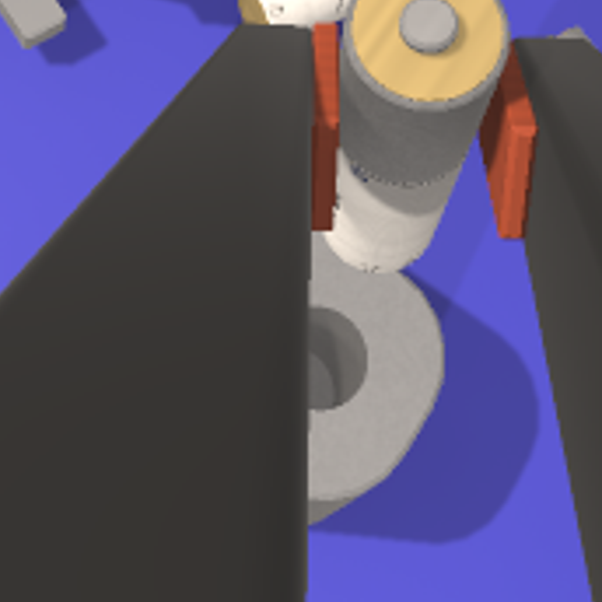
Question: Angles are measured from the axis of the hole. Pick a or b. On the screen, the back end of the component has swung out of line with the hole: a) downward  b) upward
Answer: a
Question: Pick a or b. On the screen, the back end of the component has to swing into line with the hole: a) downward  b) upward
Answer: b
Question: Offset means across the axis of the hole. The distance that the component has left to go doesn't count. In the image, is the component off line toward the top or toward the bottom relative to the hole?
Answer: Toward the top
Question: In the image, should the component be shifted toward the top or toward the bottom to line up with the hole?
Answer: Toward the bottom
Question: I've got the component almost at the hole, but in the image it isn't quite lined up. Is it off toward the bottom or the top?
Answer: top
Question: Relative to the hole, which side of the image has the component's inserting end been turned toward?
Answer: Right
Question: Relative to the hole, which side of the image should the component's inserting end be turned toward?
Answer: Left
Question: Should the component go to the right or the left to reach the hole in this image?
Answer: The right
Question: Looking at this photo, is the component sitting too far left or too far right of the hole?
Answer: It's sitting too far left.
